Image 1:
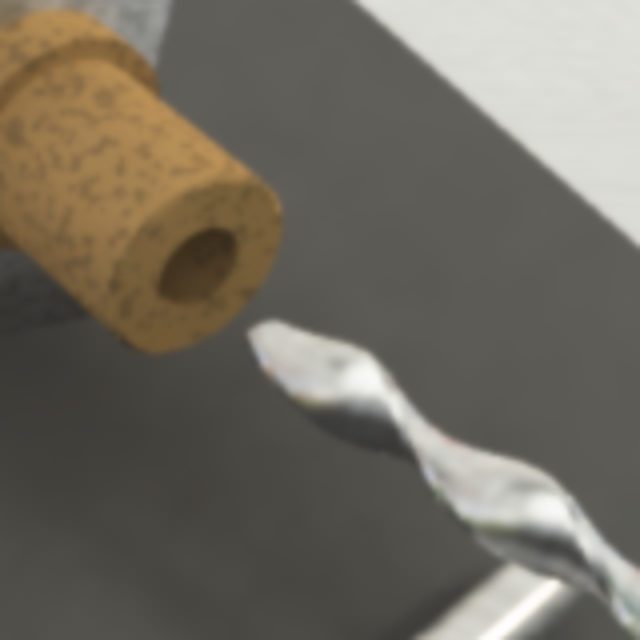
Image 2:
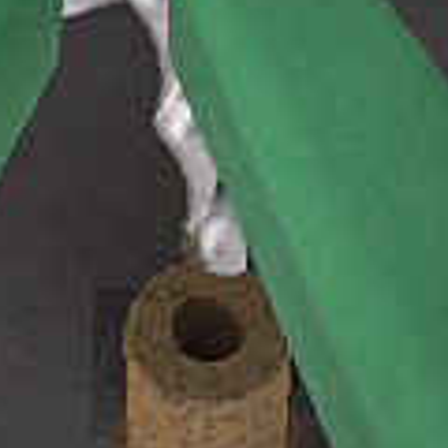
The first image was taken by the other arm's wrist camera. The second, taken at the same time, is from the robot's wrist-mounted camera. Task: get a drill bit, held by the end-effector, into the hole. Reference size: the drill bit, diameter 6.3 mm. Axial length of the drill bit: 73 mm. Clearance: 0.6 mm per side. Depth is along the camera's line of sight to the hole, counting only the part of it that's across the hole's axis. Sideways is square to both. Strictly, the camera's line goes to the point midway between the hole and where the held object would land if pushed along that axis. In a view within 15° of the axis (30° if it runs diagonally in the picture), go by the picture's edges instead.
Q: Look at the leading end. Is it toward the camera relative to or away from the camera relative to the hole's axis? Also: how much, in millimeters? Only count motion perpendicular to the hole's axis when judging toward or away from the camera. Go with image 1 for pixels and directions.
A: toward, 0.5 mm
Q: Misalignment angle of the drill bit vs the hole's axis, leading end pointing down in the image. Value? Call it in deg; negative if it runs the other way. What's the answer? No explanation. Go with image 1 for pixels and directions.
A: 5
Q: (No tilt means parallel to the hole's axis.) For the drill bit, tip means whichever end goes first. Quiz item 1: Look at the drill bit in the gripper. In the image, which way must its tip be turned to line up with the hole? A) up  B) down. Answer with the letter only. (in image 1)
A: A
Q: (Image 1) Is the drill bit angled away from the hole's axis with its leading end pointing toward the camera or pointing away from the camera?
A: toward
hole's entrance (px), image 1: (198, 268)
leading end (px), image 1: (270, 339)
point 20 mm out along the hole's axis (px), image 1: (367, 415)
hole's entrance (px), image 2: (208, 327)
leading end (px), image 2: (216, 259)
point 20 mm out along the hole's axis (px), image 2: (209, 183)
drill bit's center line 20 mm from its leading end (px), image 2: (184, 108)
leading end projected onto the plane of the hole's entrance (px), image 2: (215, 327)
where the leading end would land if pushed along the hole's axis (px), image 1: (191, 270)
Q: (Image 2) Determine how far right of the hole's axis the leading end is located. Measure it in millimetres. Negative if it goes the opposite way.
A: 0.7
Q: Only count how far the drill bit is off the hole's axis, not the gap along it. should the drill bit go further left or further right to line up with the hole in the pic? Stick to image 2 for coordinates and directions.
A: further left
